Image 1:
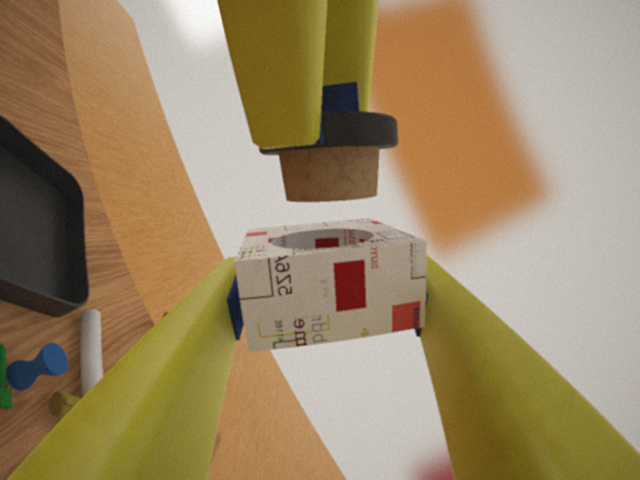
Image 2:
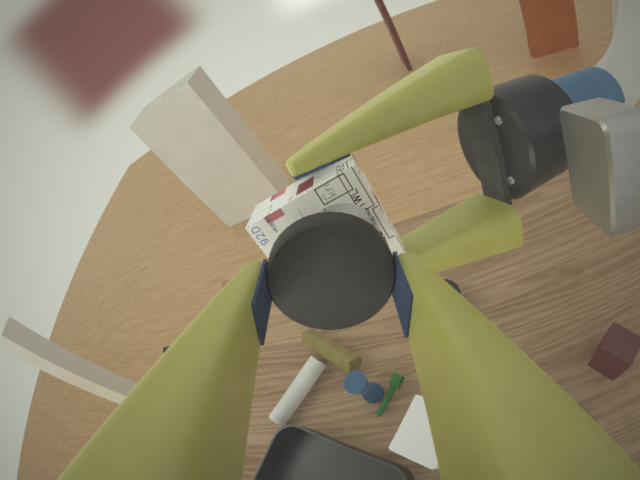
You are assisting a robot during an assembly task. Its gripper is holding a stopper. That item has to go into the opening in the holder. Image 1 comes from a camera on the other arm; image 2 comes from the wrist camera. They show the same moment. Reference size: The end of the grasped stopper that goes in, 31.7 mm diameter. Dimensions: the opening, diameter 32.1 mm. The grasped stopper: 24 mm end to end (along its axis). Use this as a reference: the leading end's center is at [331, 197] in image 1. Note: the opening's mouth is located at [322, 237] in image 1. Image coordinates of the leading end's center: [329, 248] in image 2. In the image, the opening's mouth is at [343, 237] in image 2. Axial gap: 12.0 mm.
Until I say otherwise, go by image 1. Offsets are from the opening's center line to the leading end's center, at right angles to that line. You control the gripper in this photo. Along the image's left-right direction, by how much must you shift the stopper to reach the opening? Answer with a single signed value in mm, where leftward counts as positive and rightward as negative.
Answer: +3.8 mm
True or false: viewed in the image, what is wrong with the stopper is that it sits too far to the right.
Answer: True
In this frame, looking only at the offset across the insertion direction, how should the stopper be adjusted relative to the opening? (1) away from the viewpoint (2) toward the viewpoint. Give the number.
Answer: 2
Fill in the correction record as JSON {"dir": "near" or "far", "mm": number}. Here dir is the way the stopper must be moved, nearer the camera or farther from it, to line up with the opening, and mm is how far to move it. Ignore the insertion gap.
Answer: {"dir": "near", "mm": 5.3}
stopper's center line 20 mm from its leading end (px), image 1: [327, 135]
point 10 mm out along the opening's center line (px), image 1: [320, 205]
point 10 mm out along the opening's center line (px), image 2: [344, 249]
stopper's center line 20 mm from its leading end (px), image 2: [330, 275]
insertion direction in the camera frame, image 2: [0.01, -0.47, 0.88]
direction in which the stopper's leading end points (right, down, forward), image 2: [0.00, -0.45, 0.89]
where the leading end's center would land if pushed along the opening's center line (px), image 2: [329, 234]
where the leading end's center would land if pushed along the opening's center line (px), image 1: [334, 233]
